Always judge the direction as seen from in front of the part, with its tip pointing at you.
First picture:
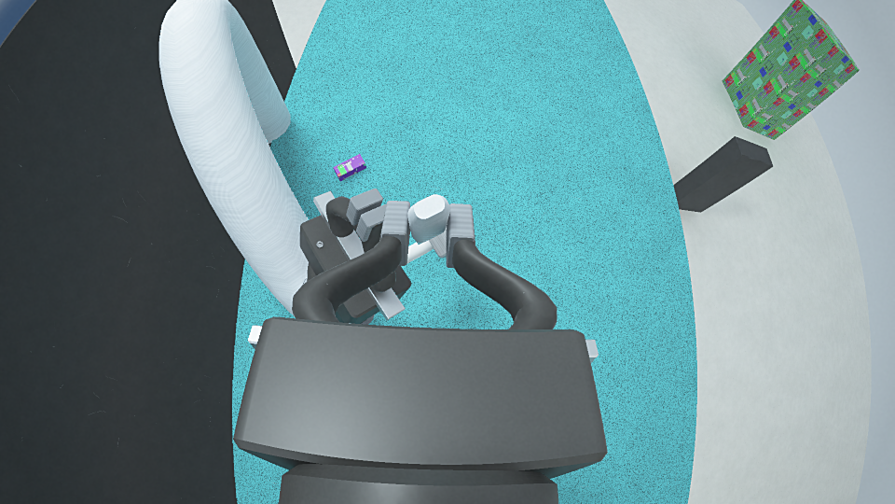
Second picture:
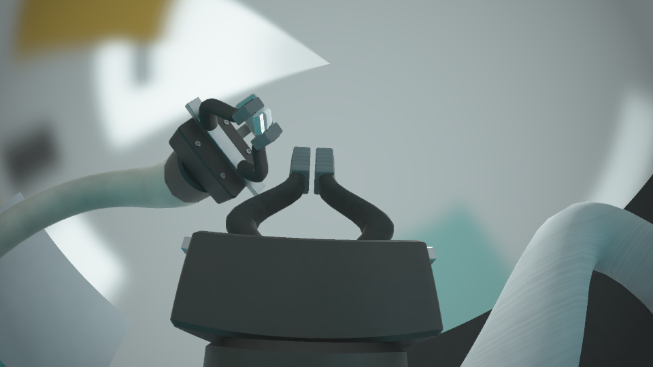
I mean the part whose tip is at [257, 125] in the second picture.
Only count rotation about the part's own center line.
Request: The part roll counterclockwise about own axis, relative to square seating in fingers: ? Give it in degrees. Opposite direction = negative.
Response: -30
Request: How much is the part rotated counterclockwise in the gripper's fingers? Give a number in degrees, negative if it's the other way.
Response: -30
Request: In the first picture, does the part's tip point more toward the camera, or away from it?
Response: Away
